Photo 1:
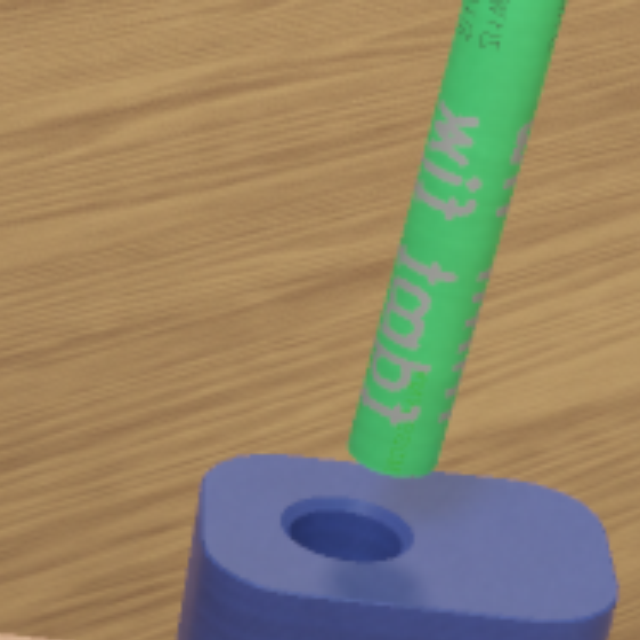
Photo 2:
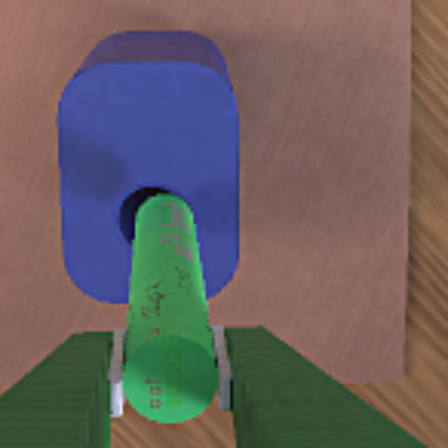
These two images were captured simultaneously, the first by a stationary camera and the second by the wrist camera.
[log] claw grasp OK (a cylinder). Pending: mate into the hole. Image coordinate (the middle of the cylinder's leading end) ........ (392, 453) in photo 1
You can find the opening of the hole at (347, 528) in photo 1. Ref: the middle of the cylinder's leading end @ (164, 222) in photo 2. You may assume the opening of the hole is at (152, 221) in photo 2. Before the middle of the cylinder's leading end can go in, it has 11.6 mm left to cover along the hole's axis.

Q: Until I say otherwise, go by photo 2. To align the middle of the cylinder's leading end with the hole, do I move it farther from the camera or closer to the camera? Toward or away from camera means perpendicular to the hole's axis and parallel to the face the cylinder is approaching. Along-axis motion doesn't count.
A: Farther

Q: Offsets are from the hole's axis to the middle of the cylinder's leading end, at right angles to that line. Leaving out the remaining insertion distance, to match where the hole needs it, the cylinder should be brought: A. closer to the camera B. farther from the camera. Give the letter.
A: B

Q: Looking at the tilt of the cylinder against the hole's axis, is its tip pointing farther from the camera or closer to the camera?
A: Farther
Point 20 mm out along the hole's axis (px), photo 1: (376, 374)
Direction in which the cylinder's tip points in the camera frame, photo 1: [-0.13, 0.80, 0.58]
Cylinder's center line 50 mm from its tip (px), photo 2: (167, 301)
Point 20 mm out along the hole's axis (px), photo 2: (148, 253)
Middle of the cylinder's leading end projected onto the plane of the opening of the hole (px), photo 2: (165, 205)
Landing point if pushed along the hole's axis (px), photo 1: (375, 542)
